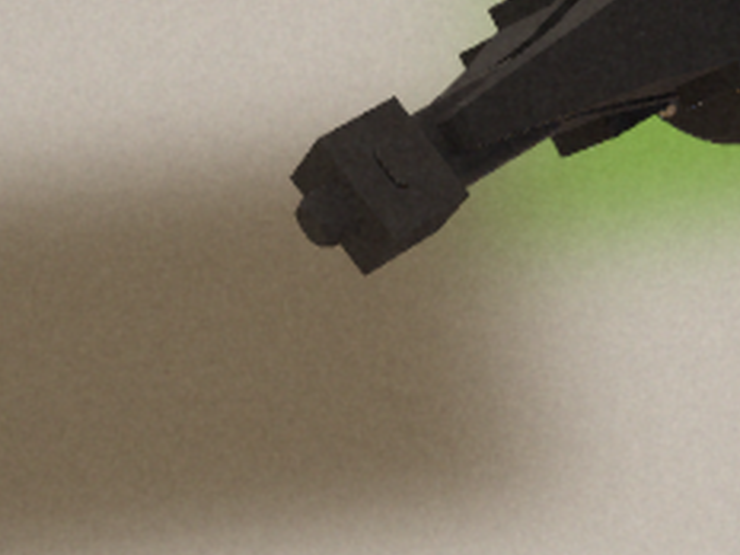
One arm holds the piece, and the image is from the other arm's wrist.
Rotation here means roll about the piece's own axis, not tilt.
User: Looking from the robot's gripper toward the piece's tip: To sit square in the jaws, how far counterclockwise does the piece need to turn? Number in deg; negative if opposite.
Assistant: 16
